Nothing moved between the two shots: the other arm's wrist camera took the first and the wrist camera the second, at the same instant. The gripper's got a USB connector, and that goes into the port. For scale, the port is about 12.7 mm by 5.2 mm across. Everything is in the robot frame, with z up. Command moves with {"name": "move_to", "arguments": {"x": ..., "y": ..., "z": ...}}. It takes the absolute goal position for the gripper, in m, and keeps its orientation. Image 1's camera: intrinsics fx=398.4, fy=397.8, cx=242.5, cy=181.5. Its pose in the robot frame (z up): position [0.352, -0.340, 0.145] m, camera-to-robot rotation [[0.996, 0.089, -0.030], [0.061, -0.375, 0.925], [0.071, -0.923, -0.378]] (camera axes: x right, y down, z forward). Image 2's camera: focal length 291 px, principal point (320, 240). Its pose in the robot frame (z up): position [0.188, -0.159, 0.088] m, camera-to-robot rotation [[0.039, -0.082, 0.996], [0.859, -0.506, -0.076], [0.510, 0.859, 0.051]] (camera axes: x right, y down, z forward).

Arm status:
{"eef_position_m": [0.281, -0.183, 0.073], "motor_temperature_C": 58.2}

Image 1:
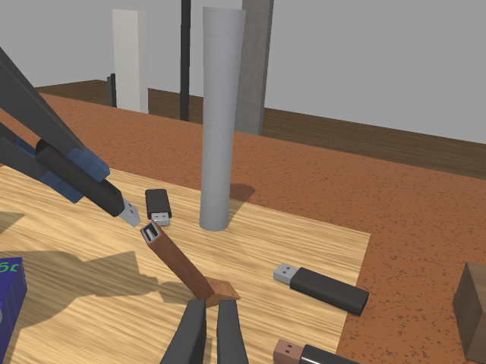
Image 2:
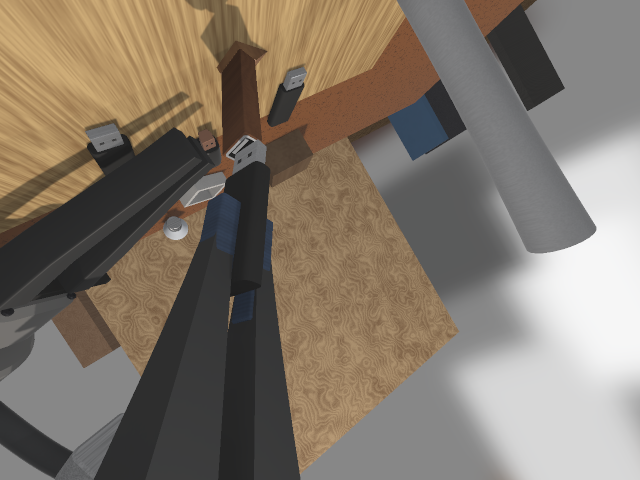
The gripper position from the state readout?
[0.281, -0.183, 0.073]
